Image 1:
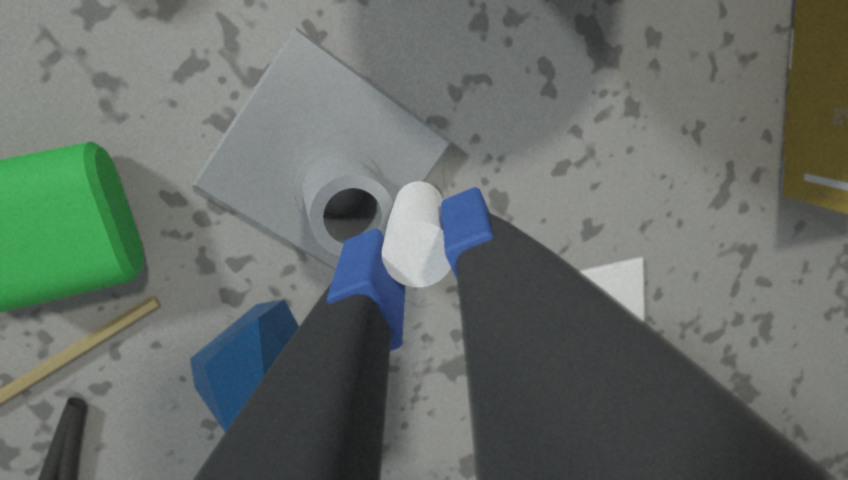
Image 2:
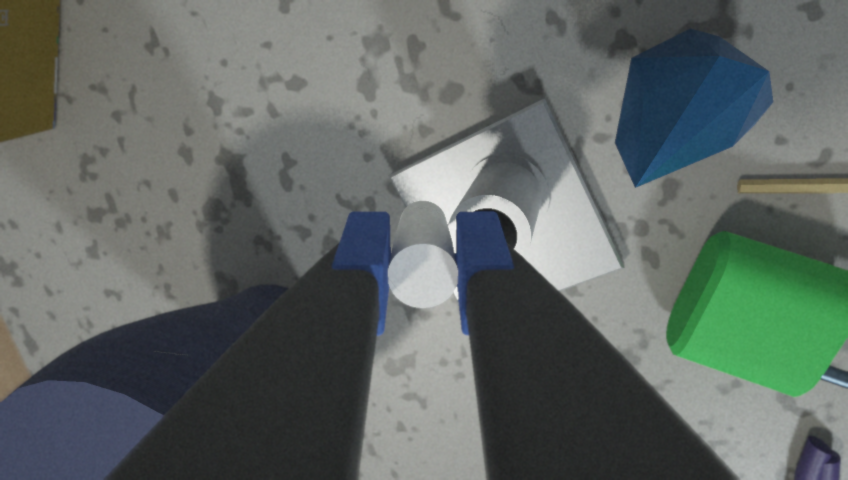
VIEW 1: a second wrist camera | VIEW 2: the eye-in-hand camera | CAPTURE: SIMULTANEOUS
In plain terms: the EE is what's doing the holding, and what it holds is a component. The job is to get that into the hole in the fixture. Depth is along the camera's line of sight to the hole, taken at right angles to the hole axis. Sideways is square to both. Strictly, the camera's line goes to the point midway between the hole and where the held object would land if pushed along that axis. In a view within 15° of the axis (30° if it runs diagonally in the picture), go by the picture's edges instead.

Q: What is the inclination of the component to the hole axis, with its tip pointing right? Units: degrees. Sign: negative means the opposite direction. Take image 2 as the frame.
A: -13
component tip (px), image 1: [419, 204]
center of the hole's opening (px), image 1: [352, 216]
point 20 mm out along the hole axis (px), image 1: [365, 242]
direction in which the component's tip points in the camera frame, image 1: [0.00, -0.38, 0.92]
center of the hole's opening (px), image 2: [488, 235]
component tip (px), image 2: [423, 222]
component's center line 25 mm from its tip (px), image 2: [423, 269]
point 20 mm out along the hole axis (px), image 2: [472, 271]
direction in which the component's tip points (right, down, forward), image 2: [0.00, -0.38, 0.92]
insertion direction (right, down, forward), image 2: [0.25, -0.37, 0.90]
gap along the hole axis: 4.0 mm
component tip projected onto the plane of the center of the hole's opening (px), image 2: [427, 216]
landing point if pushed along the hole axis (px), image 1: [415, 200]
